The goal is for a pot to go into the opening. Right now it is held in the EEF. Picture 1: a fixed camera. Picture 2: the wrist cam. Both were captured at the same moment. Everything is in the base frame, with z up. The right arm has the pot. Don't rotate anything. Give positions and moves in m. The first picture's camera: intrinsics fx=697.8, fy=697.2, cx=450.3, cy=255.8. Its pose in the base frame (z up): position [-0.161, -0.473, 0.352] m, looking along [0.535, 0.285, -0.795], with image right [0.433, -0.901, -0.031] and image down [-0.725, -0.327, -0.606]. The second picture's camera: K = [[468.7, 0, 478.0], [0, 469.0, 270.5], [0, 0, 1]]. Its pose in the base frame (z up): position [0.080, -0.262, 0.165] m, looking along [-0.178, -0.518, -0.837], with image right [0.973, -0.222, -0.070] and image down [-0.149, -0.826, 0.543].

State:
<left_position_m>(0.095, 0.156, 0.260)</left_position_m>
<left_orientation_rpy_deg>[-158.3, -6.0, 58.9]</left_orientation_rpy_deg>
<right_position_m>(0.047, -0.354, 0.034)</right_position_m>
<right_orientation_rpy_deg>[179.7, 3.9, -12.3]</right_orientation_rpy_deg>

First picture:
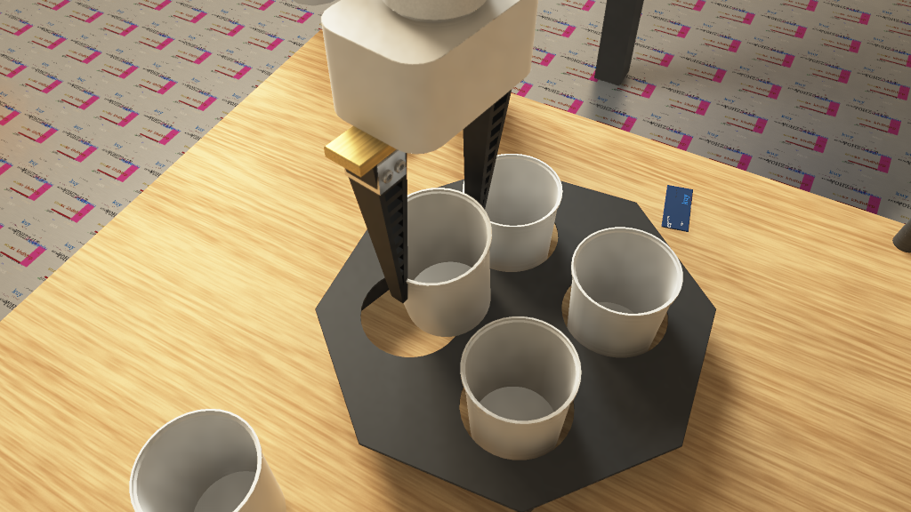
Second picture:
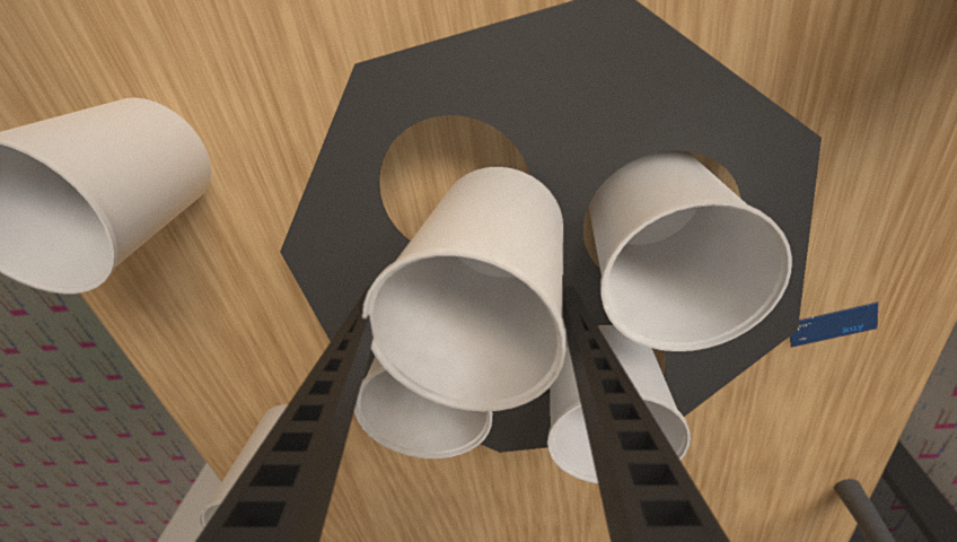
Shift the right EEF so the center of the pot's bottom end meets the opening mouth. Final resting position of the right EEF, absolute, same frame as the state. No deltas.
(0.031, -0.337, 0.030)

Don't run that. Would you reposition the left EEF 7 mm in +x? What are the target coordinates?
(0.102, 0.156, 0.260)
